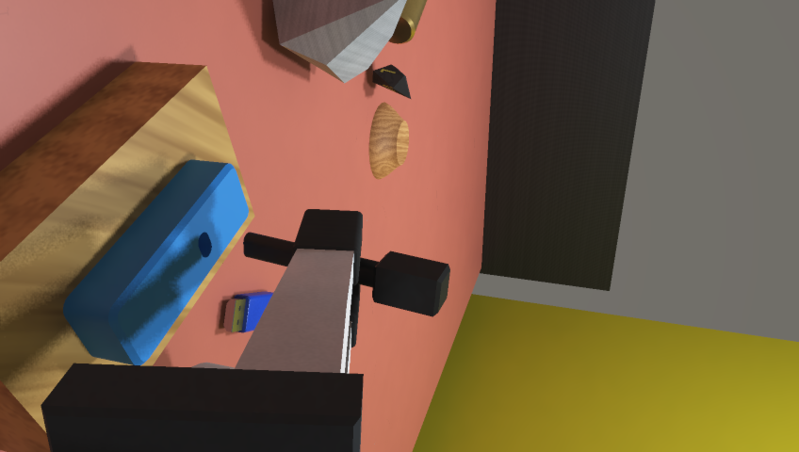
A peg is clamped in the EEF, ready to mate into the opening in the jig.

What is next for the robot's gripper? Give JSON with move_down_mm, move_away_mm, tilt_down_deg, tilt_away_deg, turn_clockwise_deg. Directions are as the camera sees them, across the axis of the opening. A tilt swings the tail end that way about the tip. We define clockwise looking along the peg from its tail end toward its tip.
{"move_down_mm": 1.9, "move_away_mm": -3.1, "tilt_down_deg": -5, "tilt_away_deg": 1, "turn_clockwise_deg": -20}
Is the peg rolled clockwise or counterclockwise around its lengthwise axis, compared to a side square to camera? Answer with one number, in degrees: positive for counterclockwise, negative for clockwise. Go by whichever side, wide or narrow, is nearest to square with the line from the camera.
29
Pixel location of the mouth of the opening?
(205, 244)
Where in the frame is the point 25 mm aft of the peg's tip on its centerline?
(326, 262)
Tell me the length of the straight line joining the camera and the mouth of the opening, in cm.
18.8 cm
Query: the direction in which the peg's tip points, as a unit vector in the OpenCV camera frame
[-0.94, -0.20, 0.28]
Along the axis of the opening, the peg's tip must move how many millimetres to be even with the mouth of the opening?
11.7 mm
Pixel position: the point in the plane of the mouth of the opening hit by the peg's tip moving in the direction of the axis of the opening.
(212, 239)
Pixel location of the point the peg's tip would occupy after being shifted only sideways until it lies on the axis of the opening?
(241, 250)
